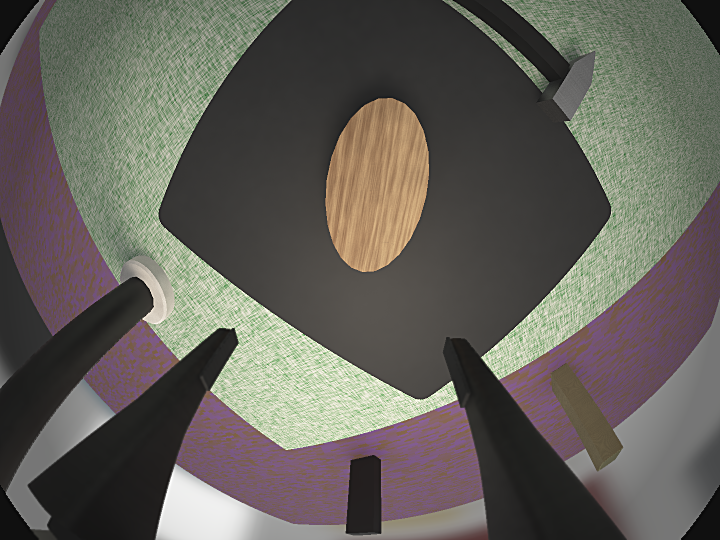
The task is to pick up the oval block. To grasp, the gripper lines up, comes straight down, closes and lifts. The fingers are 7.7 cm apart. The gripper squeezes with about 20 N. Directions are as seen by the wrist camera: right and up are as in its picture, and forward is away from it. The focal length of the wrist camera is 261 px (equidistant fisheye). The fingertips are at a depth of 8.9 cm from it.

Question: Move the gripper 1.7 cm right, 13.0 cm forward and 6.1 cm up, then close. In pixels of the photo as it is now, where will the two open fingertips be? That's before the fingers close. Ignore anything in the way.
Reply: (325, 227) and (415, 229)

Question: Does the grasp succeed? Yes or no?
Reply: Yes

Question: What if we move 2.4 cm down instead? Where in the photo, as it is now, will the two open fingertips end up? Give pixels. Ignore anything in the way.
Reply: (243, 392) and (439, 403)

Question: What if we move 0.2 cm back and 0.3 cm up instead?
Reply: (234, 329) and (446, 339)

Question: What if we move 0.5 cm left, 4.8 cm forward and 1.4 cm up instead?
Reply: (267, 289) and (408, 294)

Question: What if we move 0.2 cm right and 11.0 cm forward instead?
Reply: (302, 301) and (402, 304)
